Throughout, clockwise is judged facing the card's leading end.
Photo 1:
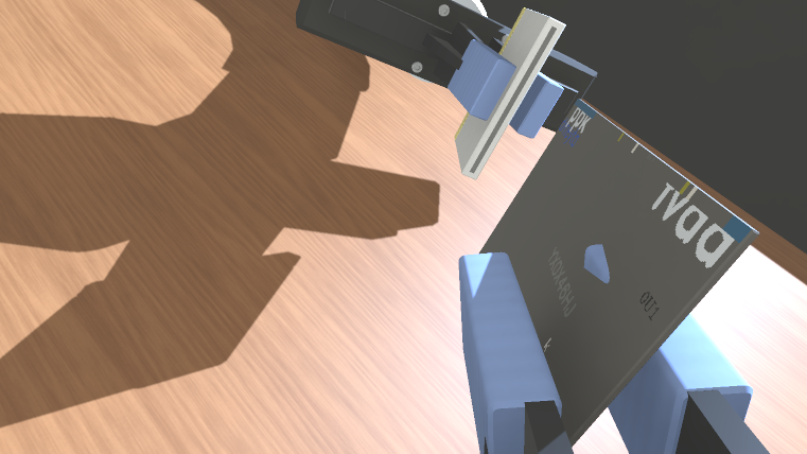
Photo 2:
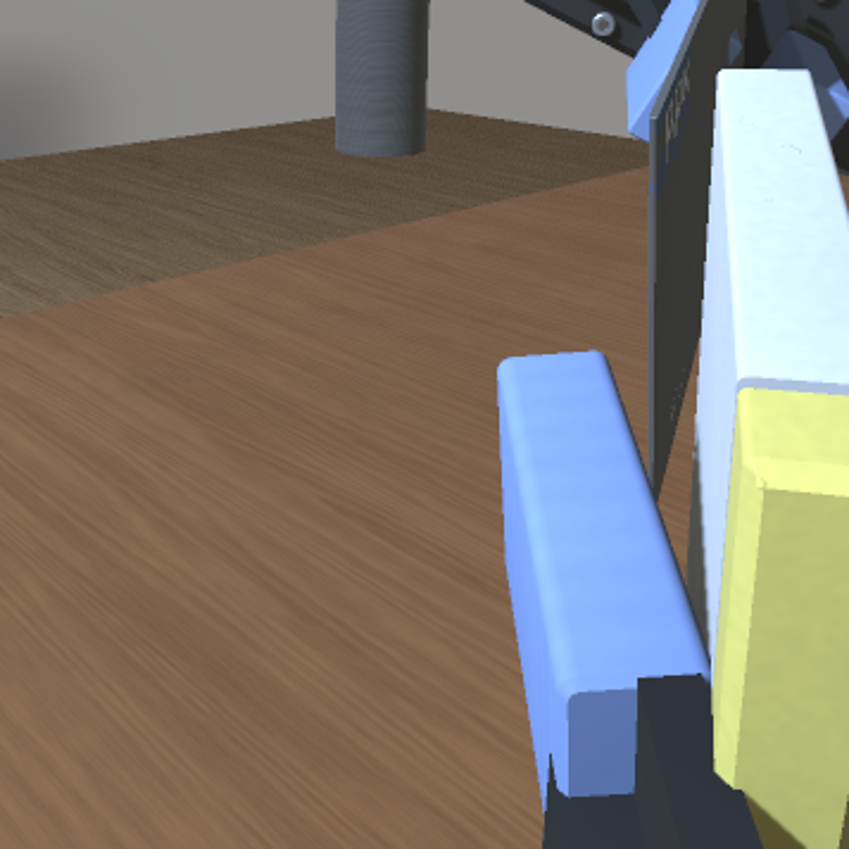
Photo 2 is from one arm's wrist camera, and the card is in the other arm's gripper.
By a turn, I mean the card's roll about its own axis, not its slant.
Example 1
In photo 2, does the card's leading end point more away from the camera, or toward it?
Toward

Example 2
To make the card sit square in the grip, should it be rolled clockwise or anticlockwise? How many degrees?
32° clockwise
